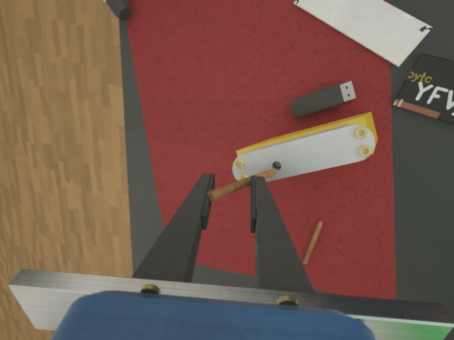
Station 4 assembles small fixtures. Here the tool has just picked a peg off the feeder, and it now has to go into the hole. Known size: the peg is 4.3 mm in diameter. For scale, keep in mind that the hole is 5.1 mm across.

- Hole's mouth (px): (276, 165)
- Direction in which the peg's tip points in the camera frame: [0.70, -0.21, 0.68]
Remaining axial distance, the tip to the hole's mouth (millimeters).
Can't tell exactly when looking along the axis: roughly 0 to 13 mm. A side view would settle it.
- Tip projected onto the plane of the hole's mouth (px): (276, 170)
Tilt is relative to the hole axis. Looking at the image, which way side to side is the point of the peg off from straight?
Right
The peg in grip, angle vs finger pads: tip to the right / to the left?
Right
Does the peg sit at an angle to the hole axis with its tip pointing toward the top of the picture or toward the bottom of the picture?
Up
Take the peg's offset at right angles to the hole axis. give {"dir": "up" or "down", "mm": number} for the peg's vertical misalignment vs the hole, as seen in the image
{"dir": "down", "mm": 2.6}
